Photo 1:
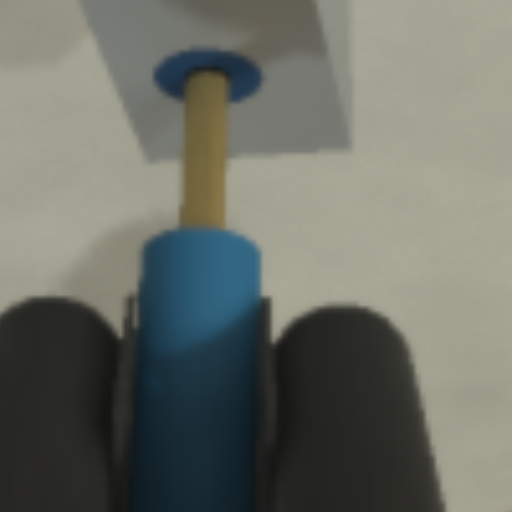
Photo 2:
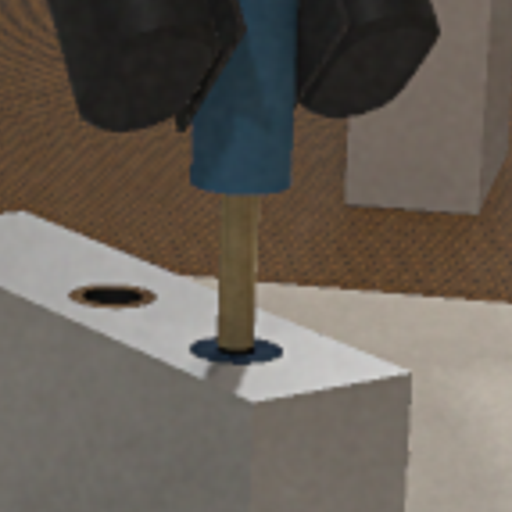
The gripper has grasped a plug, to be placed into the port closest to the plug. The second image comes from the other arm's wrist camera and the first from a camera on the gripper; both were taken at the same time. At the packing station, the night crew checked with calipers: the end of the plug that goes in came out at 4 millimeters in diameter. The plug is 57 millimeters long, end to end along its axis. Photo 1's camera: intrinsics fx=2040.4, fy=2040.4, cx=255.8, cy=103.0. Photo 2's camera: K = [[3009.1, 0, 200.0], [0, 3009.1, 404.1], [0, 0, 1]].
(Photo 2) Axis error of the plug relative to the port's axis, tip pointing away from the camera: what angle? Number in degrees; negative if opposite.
0
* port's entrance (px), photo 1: (208, 77)
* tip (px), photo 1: (207, 78)
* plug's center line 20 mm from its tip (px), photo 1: (200, 275)
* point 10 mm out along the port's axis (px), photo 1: (205, 173)
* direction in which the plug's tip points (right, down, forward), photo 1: [0.02, -0.86, 0.51]
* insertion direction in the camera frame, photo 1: [0.02, -0.86, 0.51]
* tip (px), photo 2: (235, 348)
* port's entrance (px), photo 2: (236, 350)
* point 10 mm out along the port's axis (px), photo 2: (239, 259)
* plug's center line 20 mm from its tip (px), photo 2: (241, 164)
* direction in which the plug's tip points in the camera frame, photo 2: [-0.03, 0.95, 0.31]
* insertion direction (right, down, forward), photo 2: [-0.03, 0.95, 0.31]
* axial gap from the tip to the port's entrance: 0 mm
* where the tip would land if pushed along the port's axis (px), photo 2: (235, 350)
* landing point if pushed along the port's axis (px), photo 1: (207, 77)
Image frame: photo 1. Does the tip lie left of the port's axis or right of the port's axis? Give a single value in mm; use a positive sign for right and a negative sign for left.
0
